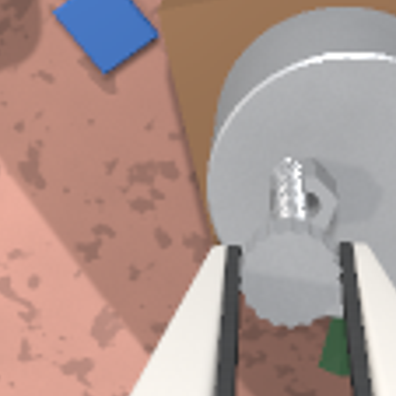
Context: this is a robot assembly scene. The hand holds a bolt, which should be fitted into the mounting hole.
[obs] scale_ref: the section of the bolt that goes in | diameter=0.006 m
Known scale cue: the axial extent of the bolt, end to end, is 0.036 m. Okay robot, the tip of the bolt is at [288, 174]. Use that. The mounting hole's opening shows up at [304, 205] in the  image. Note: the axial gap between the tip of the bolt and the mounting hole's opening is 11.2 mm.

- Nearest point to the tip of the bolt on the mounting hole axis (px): [305, 238]
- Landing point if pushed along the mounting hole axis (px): [288, 145]
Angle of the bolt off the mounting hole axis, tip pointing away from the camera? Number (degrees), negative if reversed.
6
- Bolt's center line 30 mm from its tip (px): [290, 257]
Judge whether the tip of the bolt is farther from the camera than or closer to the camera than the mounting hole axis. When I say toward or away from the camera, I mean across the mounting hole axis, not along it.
Closer
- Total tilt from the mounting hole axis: 6°
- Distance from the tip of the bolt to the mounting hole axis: 13.1 mm
